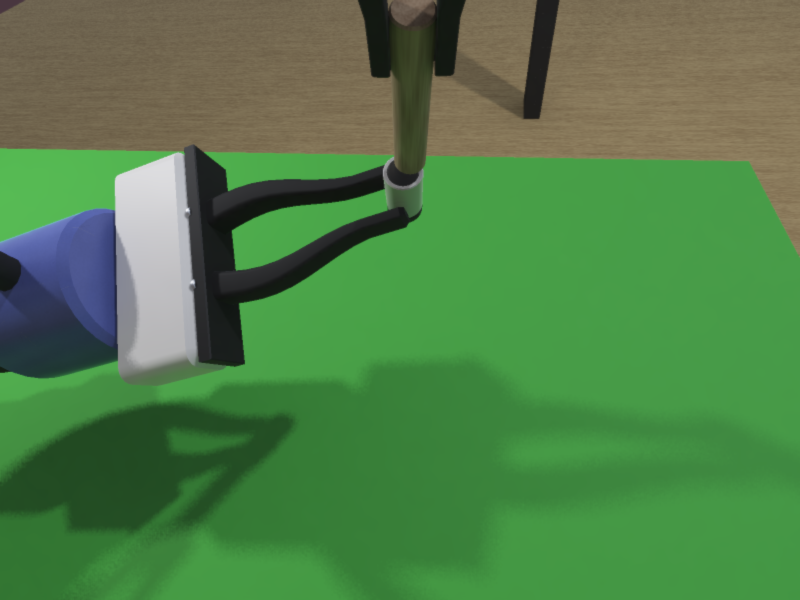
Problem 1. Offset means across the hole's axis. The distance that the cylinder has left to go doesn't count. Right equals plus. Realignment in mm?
-2.7 mm
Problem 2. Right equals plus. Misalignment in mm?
2.7 mm
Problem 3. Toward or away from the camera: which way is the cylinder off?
Away from the camera
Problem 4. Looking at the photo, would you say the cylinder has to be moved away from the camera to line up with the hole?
No
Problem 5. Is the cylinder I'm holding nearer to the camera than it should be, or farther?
It's farther than it should be.
